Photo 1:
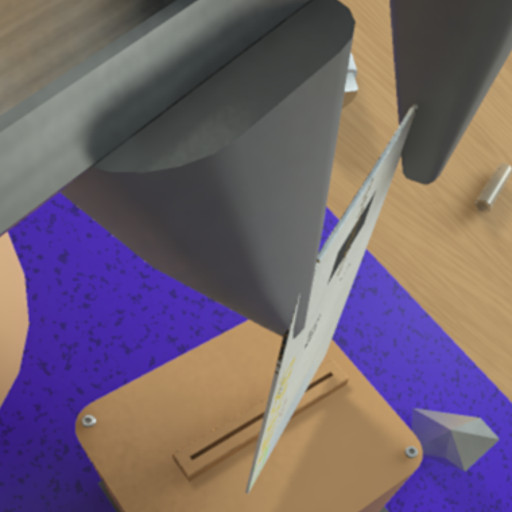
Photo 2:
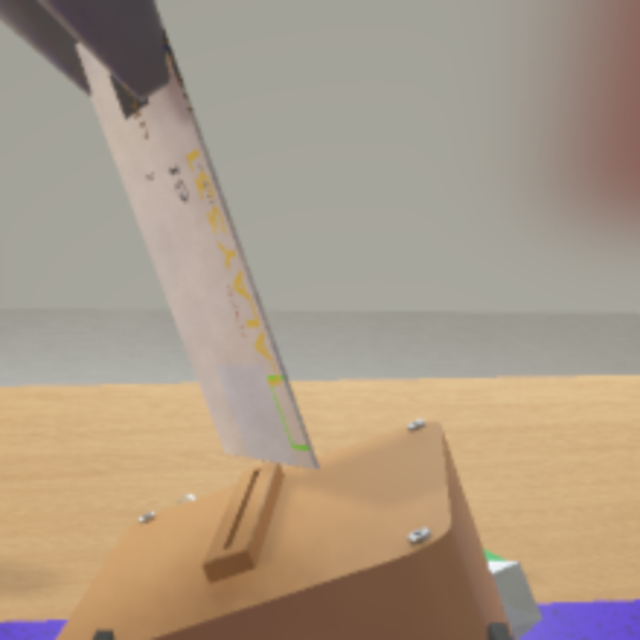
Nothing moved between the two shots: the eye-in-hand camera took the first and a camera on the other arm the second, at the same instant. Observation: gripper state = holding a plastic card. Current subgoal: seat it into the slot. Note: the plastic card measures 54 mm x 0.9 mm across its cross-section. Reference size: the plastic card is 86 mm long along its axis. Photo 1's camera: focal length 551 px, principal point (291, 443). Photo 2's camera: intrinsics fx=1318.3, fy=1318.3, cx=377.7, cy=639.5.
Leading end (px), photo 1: (288, 419)
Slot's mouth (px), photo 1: (265, 413)
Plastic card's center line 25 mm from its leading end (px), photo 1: (302, 376)
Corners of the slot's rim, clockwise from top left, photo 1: (191, 455), (329, 372), (332, 376), (194, 459)
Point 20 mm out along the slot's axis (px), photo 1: (270, 381)
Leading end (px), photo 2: (268, 460)
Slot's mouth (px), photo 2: (243, 505)
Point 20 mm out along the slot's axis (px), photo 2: (205, 413)
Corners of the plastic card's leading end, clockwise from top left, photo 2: (227, 454), (231, 453), (317, 467), (313, 469)
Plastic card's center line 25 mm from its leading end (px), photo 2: (224, 341)
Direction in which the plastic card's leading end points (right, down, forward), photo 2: [0.32, 0.89, 0.32]
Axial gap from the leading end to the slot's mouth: 6 mm
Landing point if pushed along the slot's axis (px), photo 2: (280, 490)
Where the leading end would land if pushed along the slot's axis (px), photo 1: (285, 428)
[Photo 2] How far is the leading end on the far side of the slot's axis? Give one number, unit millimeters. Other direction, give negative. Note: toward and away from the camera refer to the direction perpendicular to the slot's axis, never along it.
1
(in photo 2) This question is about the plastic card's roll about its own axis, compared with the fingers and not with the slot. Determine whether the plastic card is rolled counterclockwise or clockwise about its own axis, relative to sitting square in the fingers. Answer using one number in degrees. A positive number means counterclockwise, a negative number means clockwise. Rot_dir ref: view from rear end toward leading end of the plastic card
10
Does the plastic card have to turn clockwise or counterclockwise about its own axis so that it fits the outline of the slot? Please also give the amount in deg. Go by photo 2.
28 degrees clockwise
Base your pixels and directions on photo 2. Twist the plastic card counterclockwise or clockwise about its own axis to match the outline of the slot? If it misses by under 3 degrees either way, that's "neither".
Clockwise
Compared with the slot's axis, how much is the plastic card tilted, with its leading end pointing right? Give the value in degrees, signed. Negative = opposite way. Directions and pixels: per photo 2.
-2
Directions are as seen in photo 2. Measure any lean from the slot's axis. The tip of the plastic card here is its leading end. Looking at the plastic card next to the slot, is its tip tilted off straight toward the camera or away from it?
Its tip is tilted off toward the camera.
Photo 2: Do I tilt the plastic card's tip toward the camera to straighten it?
No.
